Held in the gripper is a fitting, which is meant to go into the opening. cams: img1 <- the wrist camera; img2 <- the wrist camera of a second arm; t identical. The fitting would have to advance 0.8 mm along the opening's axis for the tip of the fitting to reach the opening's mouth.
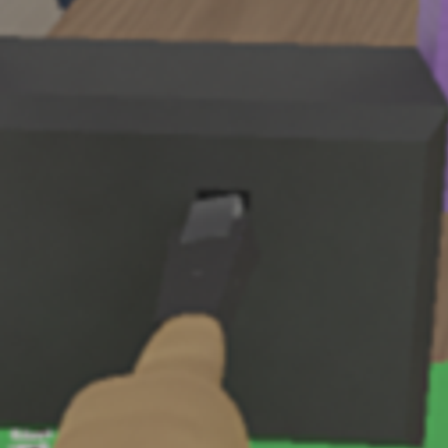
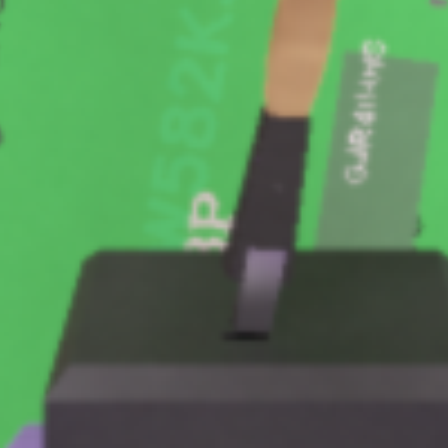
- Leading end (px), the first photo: (222, 218)
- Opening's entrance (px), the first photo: (222, 214)
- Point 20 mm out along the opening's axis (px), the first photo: (246, 344)
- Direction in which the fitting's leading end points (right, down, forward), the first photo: [0.27, -0.20, 0.94]
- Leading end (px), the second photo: (246, 321)
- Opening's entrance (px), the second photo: (246, 330)
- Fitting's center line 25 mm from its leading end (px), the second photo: (298, 52)
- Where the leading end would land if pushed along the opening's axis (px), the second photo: (246, 330)
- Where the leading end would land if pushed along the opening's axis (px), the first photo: (221, 214)
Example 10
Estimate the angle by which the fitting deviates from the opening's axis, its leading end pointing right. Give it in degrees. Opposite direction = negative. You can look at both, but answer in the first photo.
10
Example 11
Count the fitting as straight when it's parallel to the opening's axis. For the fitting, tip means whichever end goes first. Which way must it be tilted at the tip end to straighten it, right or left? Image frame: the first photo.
left
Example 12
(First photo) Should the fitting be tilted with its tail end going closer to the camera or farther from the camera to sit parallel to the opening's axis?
Farther
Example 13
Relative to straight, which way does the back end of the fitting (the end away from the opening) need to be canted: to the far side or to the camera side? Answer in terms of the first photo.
Far side
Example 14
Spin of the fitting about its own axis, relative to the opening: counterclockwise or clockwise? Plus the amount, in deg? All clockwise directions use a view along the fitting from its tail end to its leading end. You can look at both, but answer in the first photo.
Counterclockwise, 17°
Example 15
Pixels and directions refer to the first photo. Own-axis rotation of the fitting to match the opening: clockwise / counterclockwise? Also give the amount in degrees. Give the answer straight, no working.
Clockwise, 17°
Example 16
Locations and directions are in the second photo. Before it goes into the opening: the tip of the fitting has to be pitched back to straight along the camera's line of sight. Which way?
Toward the lens
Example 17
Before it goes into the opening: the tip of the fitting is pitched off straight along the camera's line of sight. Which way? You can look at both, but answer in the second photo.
Away from the lens
